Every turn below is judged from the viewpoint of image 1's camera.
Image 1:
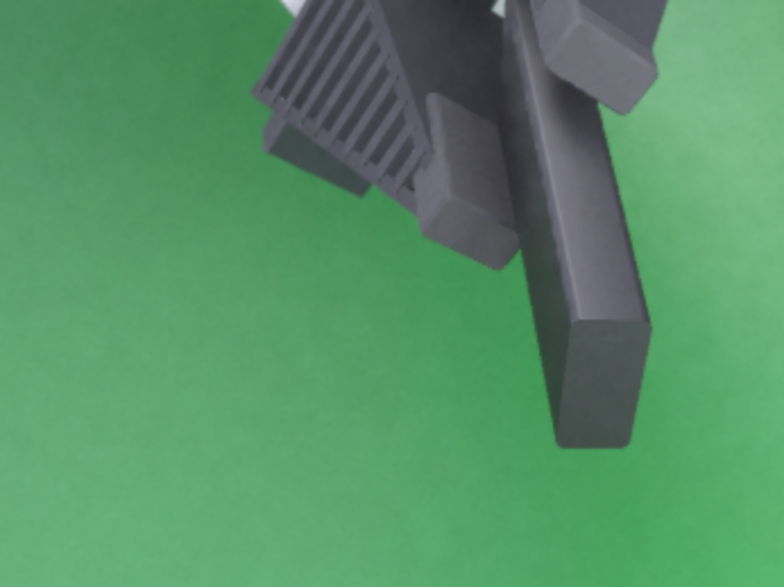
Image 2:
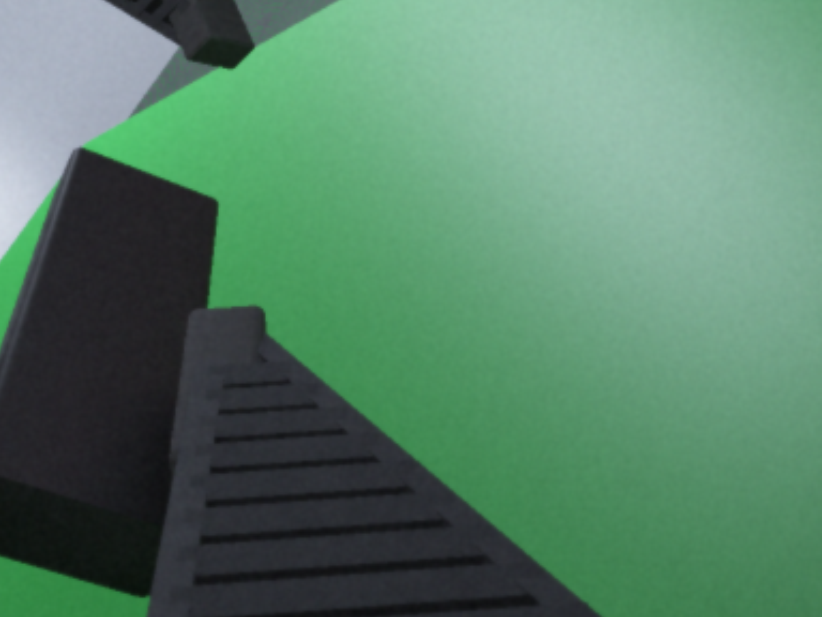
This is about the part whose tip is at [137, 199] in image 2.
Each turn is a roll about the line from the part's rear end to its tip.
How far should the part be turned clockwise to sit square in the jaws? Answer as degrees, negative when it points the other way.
28.6
